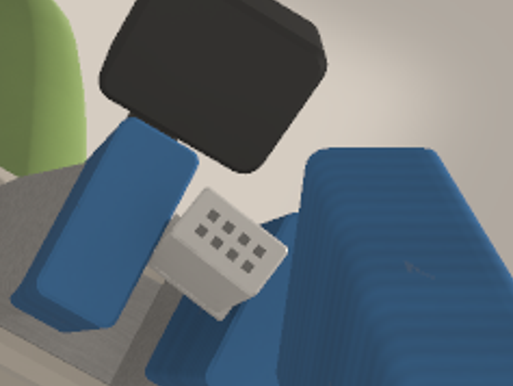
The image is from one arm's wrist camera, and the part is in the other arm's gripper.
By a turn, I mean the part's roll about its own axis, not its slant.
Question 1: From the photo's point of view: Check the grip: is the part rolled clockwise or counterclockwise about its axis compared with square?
clockwise
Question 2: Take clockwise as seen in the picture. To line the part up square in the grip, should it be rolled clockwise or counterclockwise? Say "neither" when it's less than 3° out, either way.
counterclockwise
